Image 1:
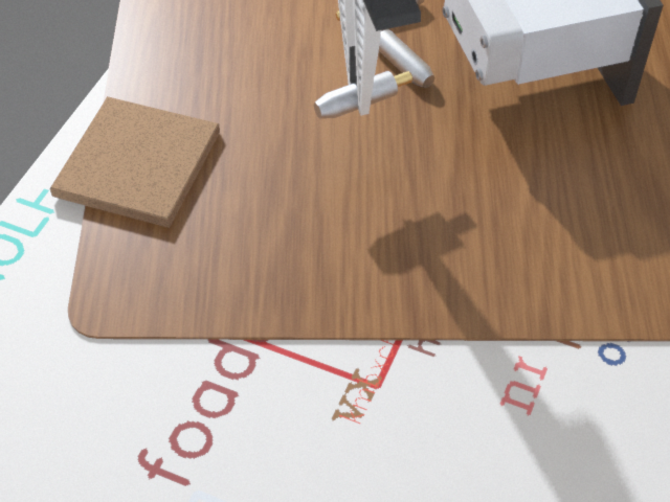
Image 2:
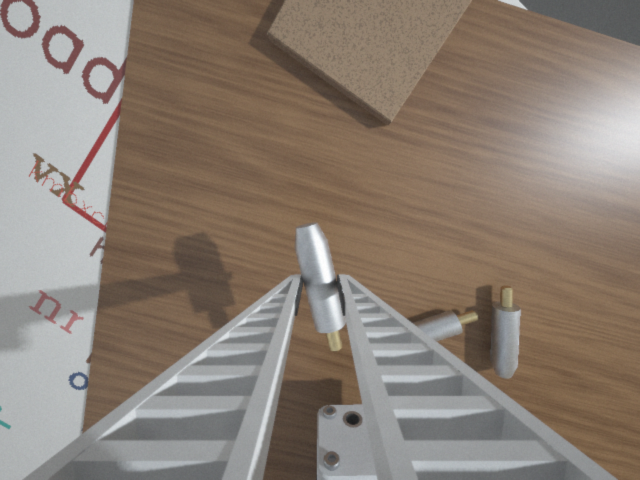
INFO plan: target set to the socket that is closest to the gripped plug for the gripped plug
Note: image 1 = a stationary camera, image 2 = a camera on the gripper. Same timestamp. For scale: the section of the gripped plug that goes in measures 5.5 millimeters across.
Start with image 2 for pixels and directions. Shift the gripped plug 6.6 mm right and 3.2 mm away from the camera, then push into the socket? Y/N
No. Swing the gripped plug's rear end 11.4° right, pivoting on its leading end. Then make that move, and guide it straight in.

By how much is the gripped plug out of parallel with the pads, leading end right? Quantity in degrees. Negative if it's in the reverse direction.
12.9
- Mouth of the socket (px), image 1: [474, 56]
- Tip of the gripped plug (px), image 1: [410, 76]
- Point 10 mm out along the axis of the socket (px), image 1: [455, 60]
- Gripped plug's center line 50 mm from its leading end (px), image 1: [319, 109]
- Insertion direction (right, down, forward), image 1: [0.96, -0.22, 0.17]
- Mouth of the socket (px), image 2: [352, 419]
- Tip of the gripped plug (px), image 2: [336, 348]
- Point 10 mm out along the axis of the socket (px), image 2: [352, 399]
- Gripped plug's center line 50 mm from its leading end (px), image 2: [307, 228]
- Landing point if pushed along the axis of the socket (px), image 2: [337, 424]
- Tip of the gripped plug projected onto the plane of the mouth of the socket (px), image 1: [480, 61]

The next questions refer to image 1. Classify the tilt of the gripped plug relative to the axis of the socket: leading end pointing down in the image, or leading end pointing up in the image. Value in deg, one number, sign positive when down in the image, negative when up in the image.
-7.7

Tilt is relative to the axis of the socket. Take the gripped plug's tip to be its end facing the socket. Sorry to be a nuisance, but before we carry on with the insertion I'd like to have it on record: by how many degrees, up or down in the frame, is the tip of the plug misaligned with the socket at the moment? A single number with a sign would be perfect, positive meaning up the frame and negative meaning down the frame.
+7.7°

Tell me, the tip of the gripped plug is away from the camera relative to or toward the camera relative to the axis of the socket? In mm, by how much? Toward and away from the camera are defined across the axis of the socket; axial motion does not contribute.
Toward, 6.7 mm

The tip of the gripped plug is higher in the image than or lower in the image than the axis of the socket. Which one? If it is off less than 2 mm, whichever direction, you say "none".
Lower

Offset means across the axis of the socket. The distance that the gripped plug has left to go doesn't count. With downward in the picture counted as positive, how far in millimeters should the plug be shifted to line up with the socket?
-3.0 mm

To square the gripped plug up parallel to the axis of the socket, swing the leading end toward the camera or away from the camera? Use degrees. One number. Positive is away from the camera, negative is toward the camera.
-8.5

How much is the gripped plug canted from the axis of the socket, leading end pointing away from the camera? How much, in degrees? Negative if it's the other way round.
8.5
